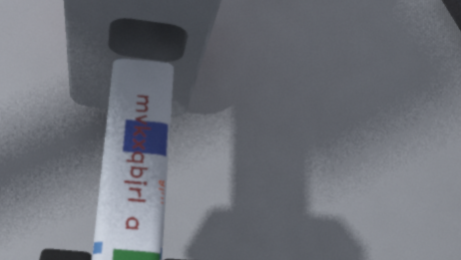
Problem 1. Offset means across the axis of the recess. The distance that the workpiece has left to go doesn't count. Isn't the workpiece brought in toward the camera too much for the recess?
No

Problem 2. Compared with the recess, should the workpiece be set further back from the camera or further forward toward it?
Further forward

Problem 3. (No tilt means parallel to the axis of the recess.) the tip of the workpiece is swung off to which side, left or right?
left

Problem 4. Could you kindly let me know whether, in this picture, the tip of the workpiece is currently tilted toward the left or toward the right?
The tip is tilted toward the left.

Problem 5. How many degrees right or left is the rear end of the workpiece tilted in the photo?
2.5° right.
